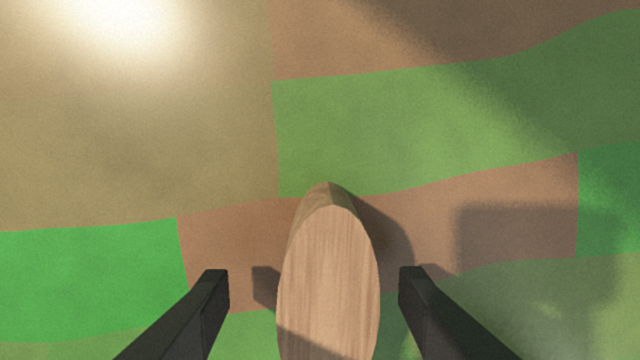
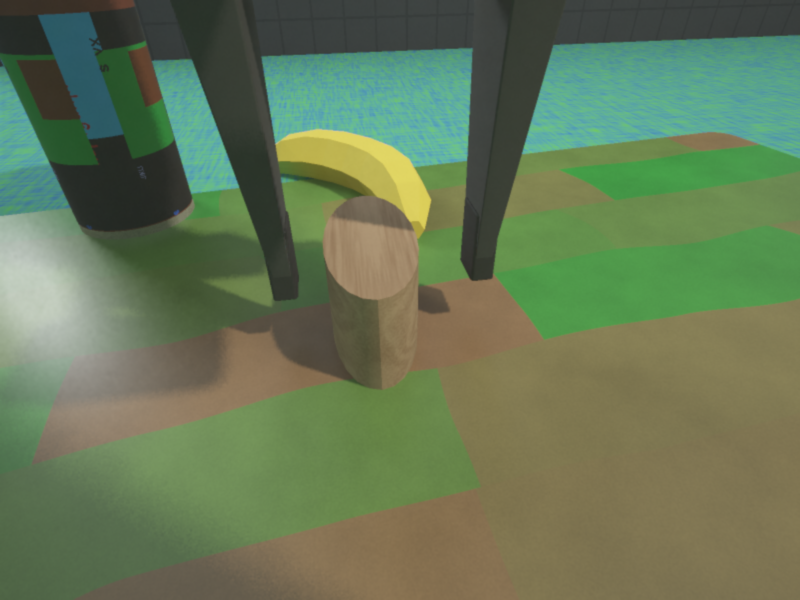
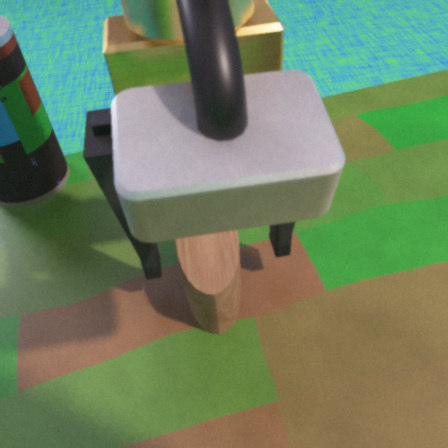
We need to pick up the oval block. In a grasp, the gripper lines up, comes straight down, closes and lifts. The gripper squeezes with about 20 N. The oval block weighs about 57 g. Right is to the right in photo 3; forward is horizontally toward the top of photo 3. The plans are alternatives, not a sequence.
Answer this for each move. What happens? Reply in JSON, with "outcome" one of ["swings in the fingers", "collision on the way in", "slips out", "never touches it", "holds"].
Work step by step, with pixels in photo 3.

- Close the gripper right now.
Open fingertips: [161, 266] and [272, 247]
Their height above the table: 23 mm
Way in: clear.
The fingers overlap it by 19 mm from their tips.
Width at the pads: 35 mm
Once gripped, the pads press on it head-on.
Weight: about 57 g
Center of mass: [209, 259], 1 mm horizontally from the middle of where it's gripped
The pads can hold that.
Answer: {"outcome": "holds"}

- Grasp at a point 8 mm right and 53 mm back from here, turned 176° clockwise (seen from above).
Open fingertips: [167, 350] and [293, 318]
Their height above the table: 23 mm
Way in: clear.
Between the pads: nothing. They close 7 mm to the side of it.
Answer: {"outcome": "never touches it"}

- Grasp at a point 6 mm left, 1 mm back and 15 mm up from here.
Open fingertips: [147, 251] and [262, 232]
Their height above the table: 37 mm
Way in: clear.
The fingers overlap it by 4 mm from their tips.
Width at the pads: 35 mm
Once gripped, the pads press on it head-on.
Weight: about 57 g
Center of mass: [209, 259], 0 mm horizontally from the middle of where it's gripped
The pads can hold that.
Answer: {"outcome": "holds"}

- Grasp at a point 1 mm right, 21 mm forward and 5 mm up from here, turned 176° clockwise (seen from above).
Open fingertips: [164, 237] and [269, 214]
Their height above the table: 27 mm
Way in: clear.
The fingers overlap it by 14 mm from their tips.
Width at the pads: 34 mm
Once gripped, the pads press on it about 10° from head-on.
Weight: about 57 g
Center of mass: [209, 259], 20 mm horizontally from the middle of where it's gripped
The pads can hold that.
Answer: {"outcome": "holds"}

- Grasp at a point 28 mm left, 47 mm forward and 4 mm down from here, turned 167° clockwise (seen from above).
Open fingertips: [129, 224] and [223, 193]
Their height above the table: 19 mm
Way in: clear.
Between the pads: nothing. They close 7 mm to the side of it.
Answer: {"outcome": "never touches it"}

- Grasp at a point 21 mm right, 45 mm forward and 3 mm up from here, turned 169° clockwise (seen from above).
Open fingertips: [201, 215] and [295, 186]
Their height above the table: 26 mm
Way in: a finger hits the oval block at [200, 208].
Answer: {"outcome": "collision on the way in"}
